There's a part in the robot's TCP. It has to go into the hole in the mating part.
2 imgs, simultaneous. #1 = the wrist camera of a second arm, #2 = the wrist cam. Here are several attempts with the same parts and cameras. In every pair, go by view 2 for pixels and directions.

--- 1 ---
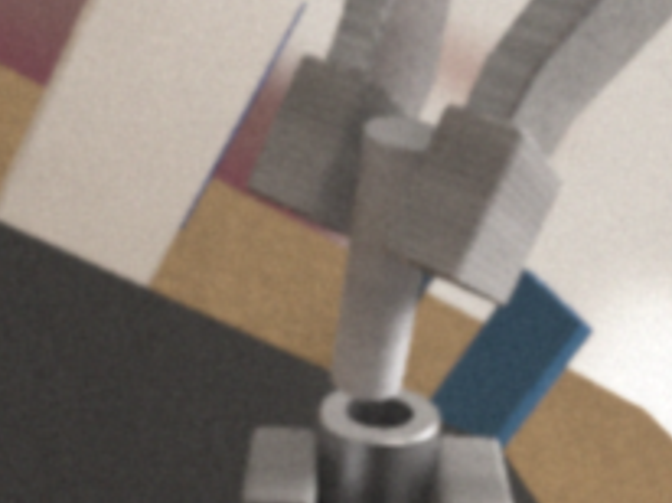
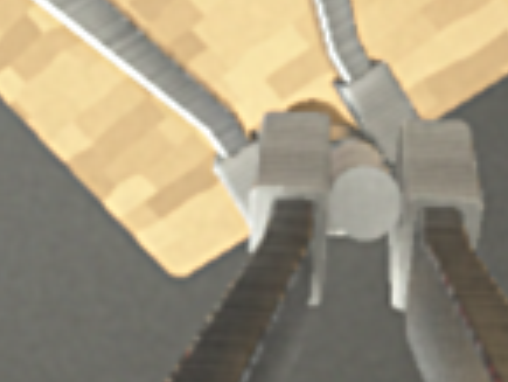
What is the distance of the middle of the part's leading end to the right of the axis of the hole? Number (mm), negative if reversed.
0
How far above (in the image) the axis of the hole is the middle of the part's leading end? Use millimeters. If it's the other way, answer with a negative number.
+5
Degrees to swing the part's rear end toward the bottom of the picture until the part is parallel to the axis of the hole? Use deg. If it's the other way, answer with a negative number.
+6
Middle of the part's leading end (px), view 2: x=354, y=169
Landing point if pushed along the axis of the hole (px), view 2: x=346, y=160
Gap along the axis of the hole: 8 mm

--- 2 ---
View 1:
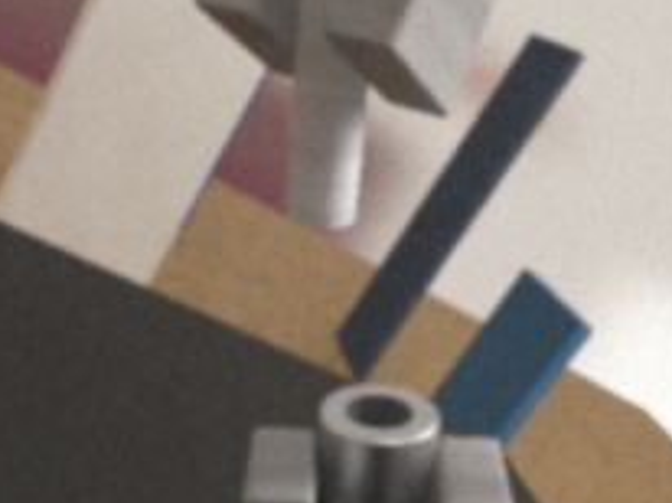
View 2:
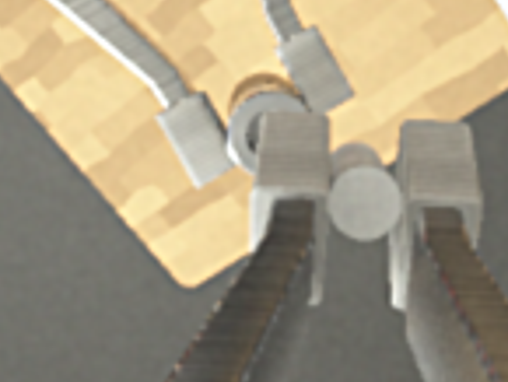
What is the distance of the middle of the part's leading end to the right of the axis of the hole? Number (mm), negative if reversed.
+14
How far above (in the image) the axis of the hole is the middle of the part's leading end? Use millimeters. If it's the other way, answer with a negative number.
-2
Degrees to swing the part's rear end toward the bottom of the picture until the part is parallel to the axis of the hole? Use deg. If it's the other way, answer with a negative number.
+4
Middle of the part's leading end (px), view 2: x=354, y=169
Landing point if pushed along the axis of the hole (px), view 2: x=337, y=145
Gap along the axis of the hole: 28 mm

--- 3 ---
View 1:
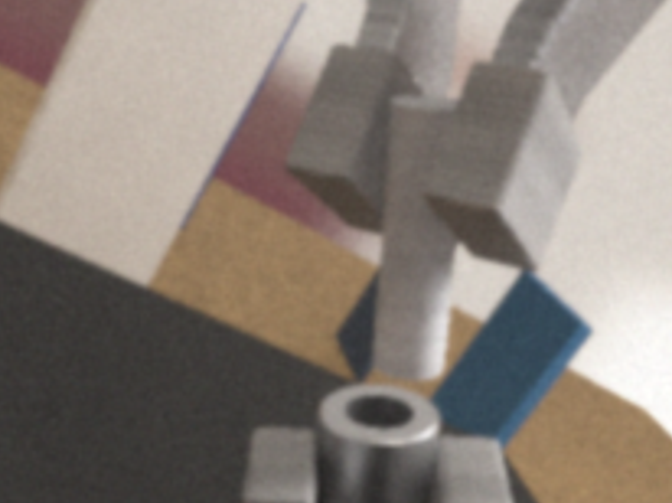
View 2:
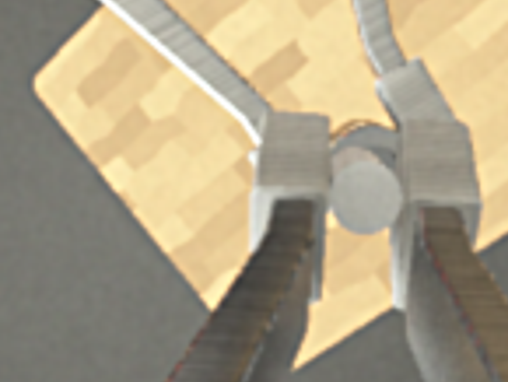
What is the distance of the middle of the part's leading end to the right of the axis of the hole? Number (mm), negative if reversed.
-4
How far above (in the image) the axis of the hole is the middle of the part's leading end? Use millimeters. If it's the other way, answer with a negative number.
0
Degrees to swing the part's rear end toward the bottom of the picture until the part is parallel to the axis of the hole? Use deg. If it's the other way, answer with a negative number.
0
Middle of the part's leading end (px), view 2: x=354, y=175
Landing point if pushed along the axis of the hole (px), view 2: x=352, y=171
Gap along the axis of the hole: 9 mm

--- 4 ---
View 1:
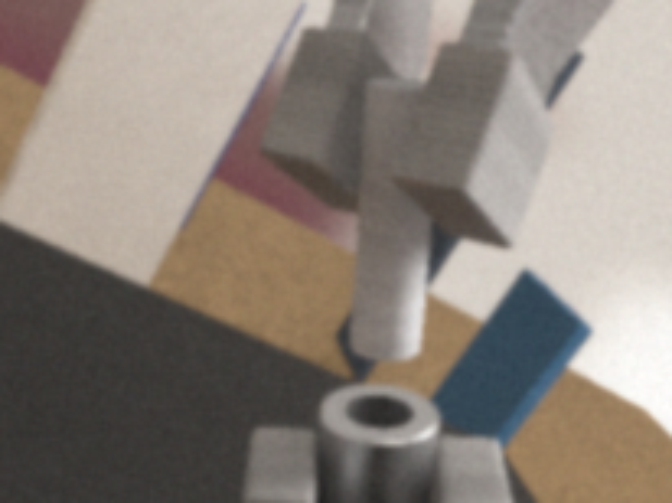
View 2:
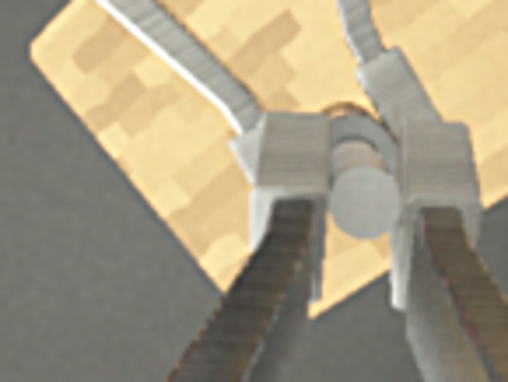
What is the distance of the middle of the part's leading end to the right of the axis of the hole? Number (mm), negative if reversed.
0
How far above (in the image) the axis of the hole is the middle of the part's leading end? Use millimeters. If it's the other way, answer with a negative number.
0
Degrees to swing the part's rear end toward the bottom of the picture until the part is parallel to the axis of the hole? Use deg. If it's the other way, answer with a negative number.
0
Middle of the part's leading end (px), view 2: x=354, y=169
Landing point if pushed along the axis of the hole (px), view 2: x=352, y=162
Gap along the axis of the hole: 11 mm

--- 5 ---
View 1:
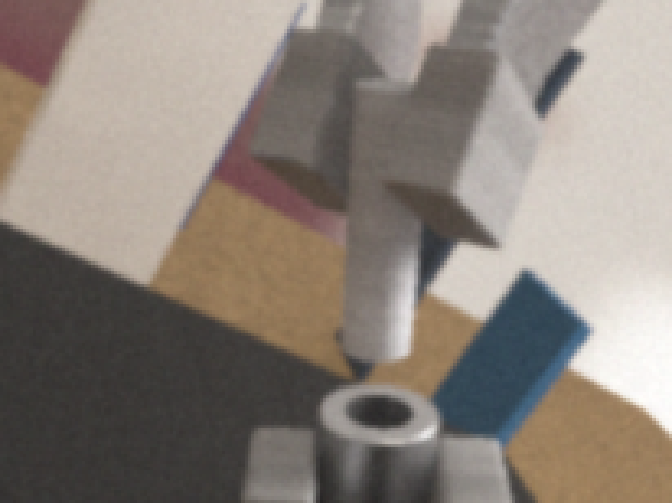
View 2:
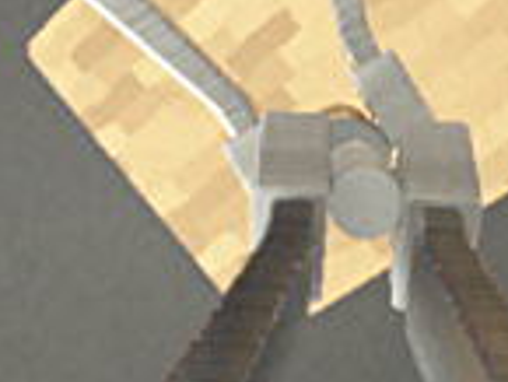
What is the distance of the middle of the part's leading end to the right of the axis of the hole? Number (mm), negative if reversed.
+1
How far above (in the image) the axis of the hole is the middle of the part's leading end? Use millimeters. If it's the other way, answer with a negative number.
+1
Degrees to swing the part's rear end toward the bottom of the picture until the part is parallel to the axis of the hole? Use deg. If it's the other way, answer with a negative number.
0
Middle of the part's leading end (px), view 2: x=354, y=169
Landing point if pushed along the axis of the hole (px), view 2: x=352, y=162
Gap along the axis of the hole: 11 mm

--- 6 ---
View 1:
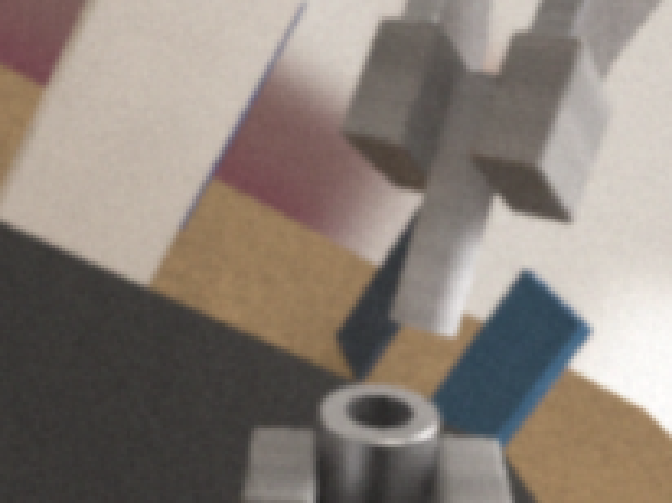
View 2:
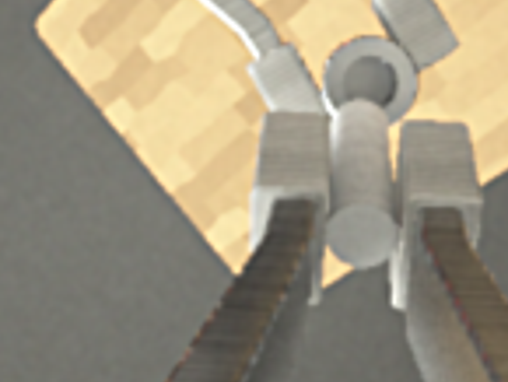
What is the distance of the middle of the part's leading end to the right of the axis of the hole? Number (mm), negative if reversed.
-3
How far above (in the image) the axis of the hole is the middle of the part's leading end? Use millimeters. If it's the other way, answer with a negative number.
-7
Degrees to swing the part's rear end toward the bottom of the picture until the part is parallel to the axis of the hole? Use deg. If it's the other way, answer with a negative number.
-20
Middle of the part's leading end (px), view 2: x=359, y=126
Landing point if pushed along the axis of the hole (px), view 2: x=357, y=121
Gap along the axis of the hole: 12 mm
